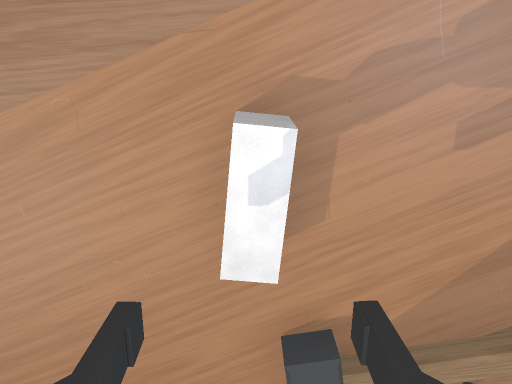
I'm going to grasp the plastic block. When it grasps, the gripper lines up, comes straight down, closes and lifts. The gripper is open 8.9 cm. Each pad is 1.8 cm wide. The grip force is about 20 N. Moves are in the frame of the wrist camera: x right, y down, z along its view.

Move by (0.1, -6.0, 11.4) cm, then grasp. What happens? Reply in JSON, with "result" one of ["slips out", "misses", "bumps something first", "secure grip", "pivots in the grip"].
{"result": "secure grip"}
